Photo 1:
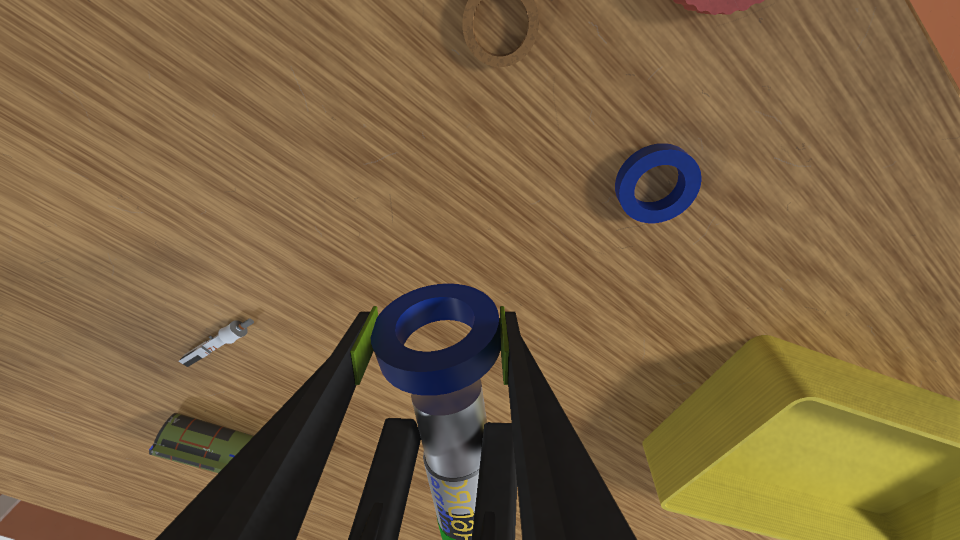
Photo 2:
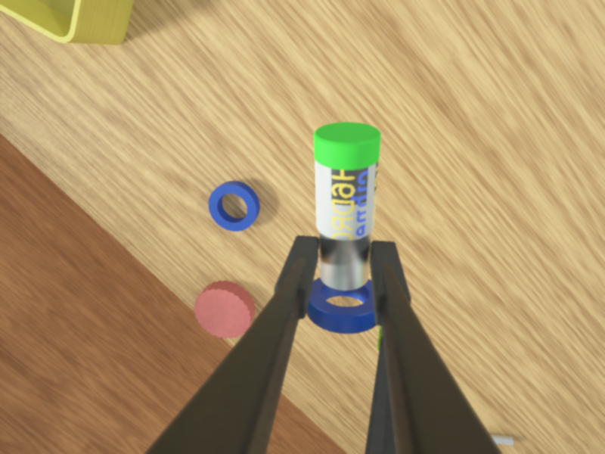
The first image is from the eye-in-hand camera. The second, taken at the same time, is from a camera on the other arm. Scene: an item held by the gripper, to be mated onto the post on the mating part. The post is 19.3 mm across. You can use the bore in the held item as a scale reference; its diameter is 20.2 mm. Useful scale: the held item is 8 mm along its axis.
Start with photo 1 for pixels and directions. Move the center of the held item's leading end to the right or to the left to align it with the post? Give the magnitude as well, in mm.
left, 0.5 mm

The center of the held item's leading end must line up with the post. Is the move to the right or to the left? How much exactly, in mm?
left, 0.5 mm

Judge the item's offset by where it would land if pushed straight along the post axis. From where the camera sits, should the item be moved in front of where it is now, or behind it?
in front

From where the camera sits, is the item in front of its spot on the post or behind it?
behind

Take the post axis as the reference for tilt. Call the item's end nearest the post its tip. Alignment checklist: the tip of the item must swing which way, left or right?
left

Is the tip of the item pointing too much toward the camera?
No
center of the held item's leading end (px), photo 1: [440, 345]
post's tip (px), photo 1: [446, 389]
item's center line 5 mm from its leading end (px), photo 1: [437, 331]
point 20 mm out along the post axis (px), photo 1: [434, 326]
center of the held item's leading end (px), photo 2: [345, 292]
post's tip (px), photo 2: [344, 273]
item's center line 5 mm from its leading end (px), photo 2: [344, 302]
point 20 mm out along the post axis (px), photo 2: [343, 311]
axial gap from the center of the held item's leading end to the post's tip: 12.2 mm
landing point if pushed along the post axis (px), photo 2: [345, 269]
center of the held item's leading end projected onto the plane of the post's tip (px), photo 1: [447, 381]
